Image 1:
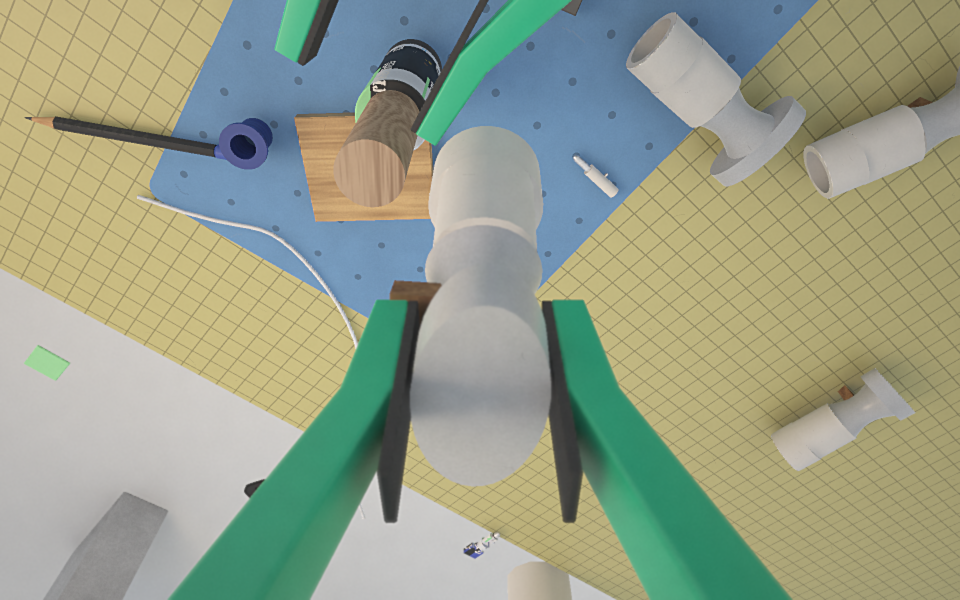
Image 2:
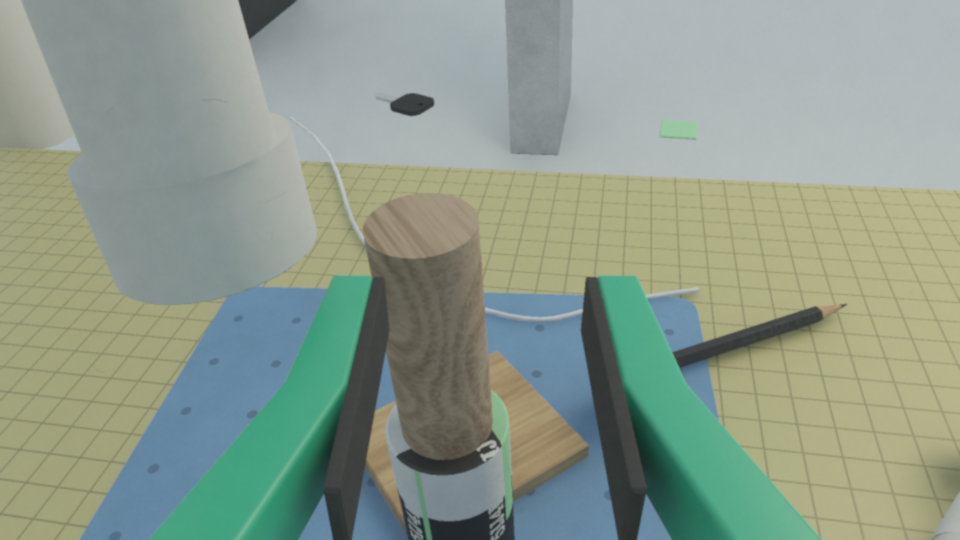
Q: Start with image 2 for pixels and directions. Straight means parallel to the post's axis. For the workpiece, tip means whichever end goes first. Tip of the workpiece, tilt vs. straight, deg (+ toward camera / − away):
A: 8°
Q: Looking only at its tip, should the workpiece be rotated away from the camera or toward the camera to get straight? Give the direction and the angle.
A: Away from the camera, 8°
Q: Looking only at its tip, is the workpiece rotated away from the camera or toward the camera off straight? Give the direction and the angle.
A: Toward the camera, 8°
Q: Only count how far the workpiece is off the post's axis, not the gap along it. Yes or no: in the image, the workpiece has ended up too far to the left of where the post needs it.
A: Yes
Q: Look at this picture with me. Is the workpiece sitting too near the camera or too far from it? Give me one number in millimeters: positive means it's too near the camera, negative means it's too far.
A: +12.2 mm
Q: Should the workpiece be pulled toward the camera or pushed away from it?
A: pushed
